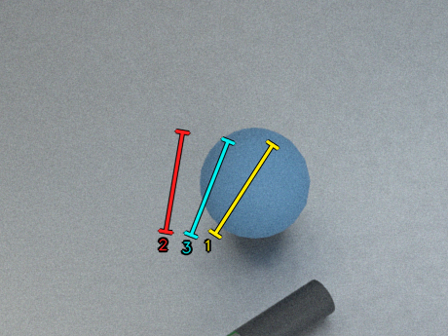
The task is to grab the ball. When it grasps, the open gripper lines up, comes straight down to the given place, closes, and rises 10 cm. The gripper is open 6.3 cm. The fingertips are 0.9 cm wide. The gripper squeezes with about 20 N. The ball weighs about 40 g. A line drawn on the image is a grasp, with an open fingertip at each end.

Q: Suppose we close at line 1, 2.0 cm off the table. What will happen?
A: It's held firmly, and lifts cleanly.
